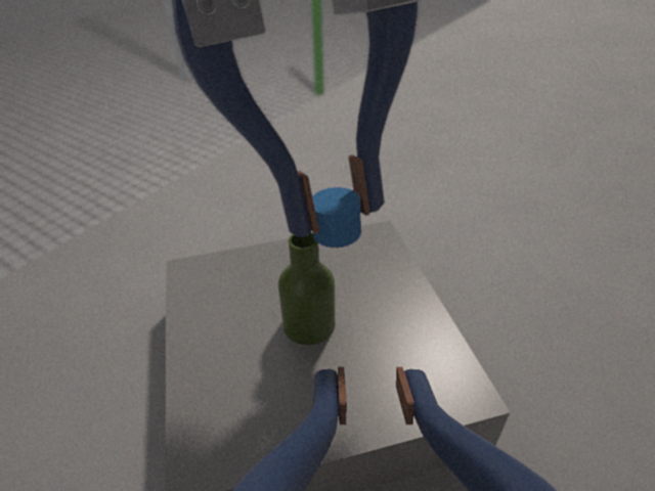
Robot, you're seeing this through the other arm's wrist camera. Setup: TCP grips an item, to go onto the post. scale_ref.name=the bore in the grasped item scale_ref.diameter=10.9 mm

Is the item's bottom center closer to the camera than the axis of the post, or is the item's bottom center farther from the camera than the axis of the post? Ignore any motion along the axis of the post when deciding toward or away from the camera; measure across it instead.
farther

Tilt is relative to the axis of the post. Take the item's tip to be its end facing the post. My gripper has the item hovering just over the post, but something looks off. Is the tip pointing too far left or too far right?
Too far right.

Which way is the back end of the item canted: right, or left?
It's canted left.

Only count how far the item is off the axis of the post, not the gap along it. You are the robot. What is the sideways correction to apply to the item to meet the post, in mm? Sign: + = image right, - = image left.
-12 mm

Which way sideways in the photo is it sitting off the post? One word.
right
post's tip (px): [303, 239]
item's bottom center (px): [337, 232]
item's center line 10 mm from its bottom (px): [335, 208]
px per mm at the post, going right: 2.9
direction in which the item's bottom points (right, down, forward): [0.09, 0.78, 0.62]
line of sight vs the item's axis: 53°
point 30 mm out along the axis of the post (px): [298, 161]

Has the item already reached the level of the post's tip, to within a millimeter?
yes
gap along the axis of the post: 1 mm
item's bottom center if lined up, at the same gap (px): [303, 238]
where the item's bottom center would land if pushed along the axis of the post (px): [337, 234]
